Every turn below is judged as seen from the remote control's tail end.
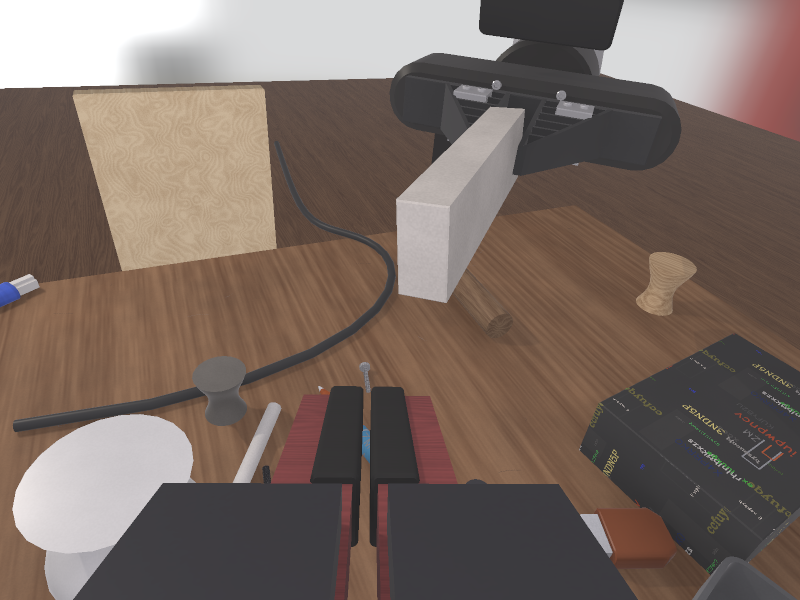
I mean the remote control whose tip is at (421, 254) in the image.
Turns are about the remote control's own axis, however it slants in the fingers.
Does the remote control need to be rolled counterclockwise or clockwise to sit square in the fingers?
counterclockwise

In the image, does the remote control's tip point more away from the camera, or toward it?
toward

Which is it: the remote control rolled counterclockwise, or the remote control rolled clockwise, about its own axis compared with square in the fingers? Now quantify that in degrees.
clockwise, 6°
